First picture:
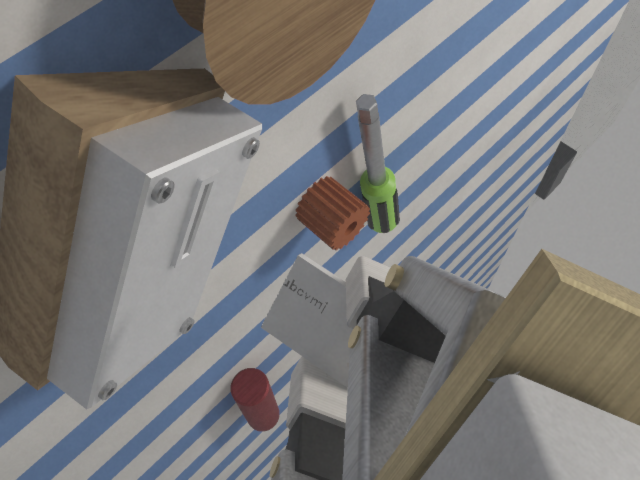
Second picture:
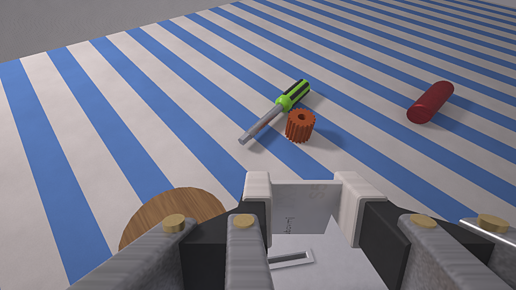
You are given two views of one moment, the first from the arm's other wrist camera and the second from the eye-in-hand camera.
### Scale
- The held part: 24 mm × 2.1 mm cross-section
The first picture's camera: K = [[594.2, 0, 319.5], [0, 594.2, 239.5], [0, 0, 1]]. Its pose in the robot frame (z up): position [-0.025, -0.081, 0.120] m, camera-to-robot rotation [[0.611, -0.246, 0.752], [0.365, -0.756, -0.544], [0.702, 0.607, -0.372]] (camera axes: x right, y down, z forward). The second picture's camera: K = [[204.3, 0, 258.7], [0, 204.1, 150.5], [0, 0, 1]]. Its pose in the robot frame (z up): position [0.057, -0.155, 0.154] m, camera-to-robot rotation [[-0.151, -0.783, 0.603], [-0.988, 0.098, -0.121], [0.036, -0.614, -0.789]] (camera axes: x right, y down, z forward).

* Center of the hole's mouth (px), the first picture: (197, 221)
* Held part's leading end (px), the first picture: (280, 291)
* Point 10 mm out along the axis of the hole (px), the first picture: (226, 241)
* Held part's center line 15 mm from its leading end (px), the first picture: (328, 323)
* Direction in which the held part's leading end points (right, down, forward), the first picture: [-0.83, -0.53, 0.19]
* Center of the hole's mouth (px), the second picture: (284, 258)
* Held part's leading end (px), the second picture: (295, 232)
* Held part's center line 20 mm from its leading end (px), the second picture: (301, 203)
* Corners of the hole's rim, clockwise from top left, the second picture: (261, 259), (305, 252), (307, 256), (262, 264)
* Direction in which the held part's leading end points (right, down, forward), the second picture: [0.00, 0.78, 0.63]
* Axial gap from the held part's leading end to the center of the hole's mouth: 0.0296 m
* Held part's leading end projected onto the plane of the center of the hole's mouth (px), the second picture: (289, 262)
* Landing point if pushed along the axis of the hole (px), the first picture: (190, 230)
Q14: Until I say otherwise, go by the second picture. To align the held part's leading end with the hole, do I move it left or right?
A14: Left
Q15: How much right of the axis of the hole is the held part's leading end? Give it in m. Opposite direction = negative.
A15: 0.0027
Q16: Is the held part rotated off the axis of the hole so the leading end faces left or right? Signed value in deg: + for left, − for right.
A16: 0
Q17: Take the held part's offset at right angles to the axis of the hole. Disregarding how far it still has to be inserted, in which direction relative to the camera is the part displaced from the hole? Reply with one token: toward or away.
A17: toward
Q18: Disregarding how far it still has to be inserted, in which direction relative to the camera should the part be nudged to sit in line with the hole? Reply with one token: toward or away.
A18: away
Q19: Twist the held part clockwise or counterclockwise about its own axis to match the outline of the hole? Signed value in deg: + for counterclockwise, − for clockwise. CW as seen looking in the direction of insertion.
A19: 9
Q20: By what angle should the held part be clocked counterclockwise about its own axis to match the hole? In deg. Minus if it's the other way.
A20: 9
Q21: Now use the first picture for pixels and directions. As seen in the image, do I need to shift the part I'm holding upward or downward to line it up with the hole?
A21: upward
